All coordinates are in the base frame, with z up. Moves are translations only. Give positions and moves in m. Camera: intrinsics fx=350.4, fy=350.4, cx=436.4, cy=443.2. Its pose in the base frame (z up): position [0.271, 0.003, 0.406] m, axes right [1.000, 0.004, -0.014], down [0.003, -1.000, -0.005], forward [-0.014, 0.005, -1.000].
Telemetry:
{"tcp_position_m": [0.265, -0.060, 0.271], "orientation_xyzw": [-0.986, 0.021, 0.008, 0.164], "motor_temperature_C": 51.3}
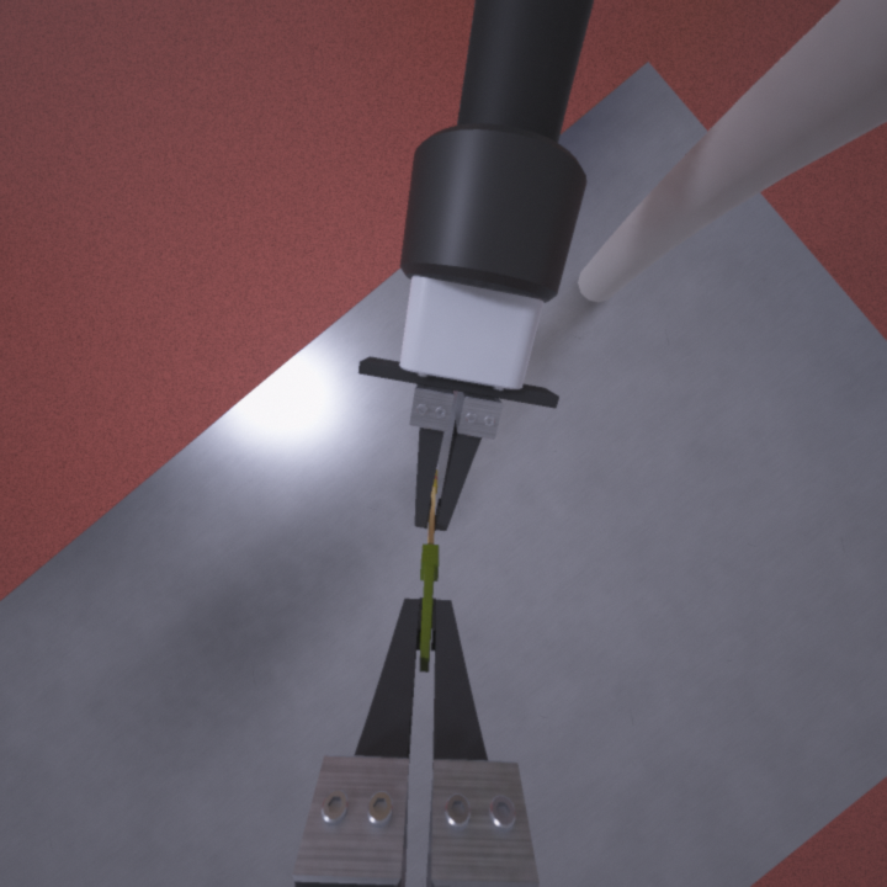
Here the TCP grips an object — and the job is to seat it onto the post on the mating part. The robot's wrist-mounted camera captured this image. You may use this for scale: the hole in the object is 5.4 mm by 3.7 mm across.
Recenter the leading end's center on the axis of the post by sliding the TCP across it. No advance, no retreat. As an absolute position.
[0.265, -0.060, 0.271]
